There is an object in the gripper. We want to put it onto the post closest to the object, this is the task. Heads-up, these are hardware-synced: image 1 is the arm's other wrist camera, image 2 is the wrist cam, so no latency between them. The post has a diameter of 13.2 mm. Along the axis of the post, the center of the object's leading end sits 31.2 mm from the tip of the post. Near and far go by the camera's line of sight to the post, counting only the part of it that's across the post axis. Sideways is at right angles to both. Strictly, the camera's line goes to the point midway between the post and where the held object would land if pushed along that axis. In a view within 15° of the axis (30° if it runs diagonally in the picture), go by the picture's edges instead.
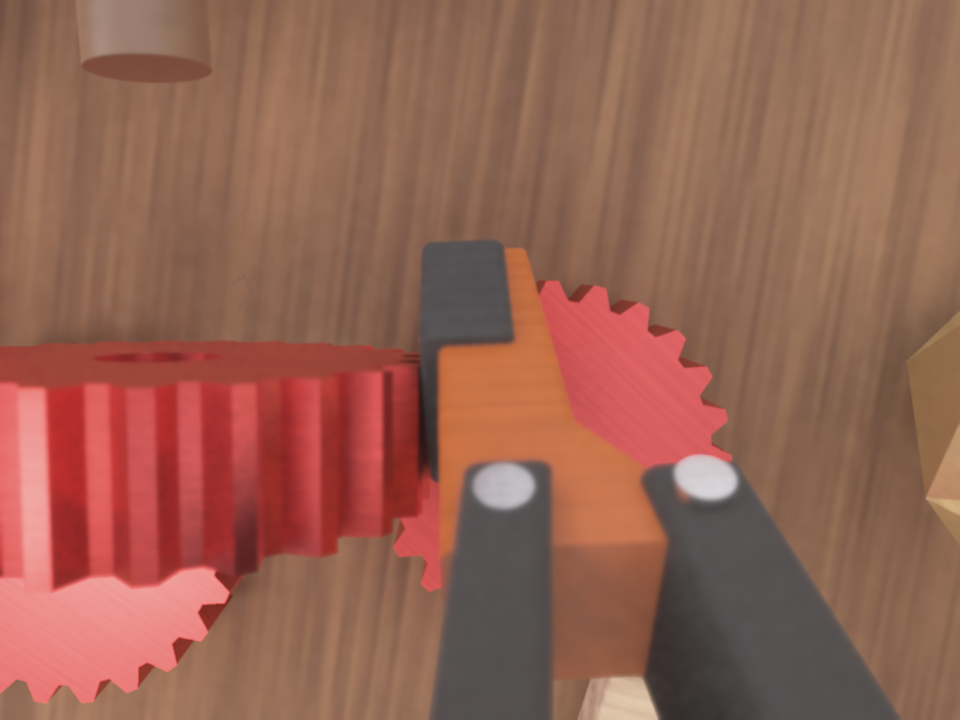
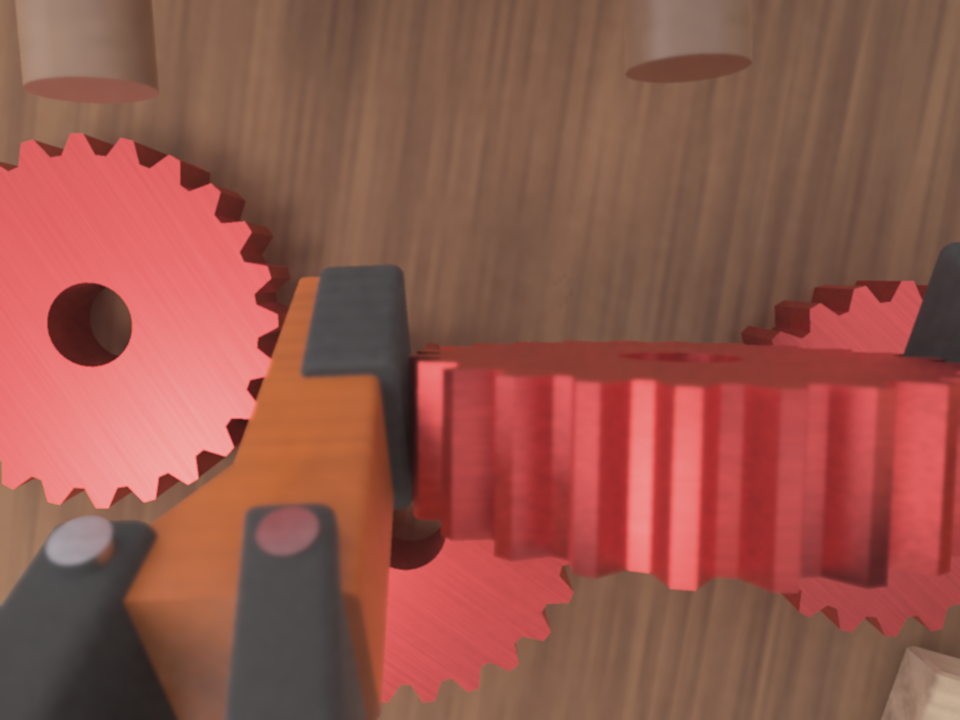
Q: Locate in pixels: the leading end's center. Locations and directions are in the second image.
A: (680, 357)

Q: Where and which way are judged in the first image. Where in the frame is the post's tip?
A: (148, 69)

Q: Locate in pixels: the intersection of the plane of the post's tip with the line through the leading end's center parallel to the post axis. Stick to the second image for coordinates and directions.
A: (676, 69)

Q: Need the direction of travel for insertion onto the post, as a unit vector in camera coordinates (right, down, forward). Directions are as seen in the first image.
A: [-0.04, -0.99, -0.10]

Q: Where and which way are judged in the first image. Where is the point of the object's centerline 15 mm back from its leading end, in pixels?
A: (162, 489)

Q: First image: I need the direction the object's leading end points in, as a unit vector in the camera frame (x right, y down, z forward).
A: [0.01, -1.00, -0.08]

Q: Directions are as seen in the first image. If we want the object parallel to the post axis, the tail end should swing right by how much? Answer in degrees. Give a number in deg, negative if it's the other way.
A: 3

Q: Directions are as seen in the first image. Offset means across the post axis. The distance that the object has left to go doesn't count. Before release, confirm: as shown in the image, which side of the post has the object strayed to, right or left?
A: Left

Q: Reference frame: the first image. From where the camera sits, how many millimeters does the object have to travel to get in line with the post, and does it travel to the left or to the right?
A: 1.2 mm, to the right

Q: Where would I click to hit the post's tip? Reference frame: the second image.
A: (687, 69)

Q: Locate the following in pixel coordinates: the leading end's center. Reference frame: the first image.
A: (159, 357)

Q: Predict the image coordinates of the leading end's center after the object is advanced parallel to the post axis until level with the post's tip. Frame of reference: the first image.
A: (136, 69)

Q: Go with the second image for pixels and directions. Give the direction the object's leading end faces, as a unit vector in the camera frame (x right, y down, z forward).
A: [0.01, -1.00, -0.08]

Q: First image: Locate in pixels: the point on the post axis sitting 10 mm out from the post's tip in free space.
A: (155, 163)

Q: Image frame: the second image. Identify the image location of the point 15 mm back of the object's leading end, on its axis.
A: (676, 489)

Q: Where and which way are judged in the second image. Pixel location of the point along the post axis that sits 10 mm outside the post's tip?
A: (688, 163)

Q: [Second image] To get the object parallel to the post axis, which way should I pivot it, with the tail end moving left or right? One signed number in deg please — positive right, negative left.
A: 3

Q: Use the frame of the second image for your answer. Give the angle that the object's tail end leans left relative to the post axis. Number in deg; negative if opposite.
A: 3
